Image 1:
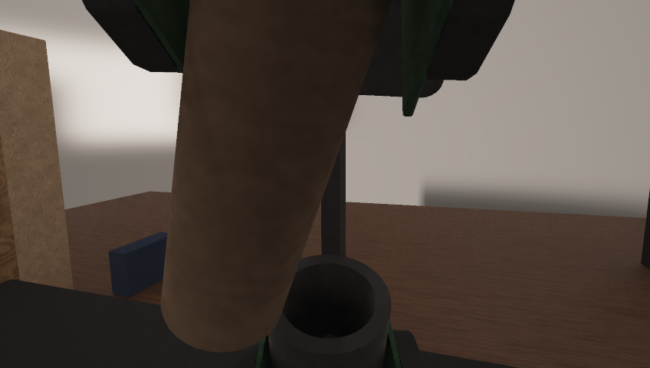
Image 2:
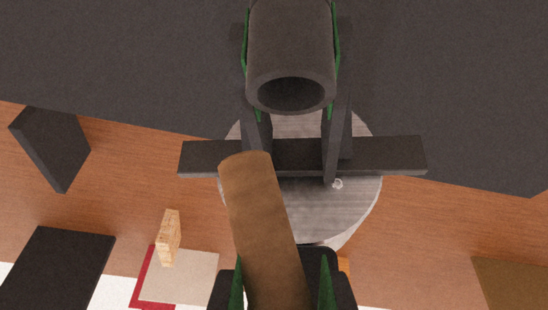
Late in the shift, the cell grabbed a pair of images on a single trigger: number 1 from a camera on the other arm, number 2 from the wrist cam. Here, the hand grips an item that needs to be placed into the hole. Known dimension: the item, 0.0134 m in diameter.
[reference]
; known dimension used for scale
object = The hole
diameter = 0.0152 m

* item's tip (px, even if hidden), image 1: [224, 300]
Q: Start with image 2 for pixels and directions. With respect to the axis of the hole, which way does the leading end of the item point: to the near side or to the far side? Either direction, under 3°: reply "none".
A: none
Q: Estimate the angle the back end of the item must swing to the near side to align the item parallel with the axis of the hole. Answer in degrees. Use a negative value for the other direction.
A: -1
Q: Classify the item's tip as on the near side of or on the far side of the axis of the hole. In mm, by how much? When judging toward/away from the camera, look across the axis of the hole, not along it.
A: 12.6 mm to the far side
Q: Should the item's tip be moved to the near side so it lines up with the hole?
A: yes
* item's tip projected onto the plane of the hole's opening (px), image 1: [235, 361]
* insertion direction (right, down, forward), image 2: [0.01, -0.95, 0.32]
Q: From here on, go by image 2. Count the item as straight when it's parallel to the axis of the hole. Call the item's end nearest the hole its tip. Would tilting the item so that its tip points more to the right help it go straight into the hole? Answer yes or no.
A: yes
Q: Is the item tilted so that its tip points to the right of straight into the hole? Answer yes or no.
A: no
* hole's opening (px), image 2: [290, 95]
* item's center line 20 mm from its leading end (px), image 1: [258, 149]
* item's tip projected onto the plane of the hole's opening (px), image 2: [245, 118]
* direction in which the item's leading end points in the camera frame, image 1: [-0.29, 0.84, 0.47]
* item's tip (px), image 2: [243, 159]
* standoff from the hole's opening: 11.2 mm
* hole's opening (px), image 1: [328, 296]
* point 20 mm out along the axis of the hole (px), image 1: [330, 187]
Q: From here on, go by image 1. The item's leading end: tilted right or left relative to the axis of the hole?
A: left
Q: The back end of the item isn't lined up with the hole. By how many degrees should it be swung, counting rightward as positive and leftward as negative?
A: -16°
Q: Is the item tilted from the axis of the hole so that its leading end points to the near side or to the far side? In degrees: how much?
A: 4° to the far side
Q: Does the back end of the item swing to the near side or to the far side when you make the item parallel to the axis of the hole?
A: far side
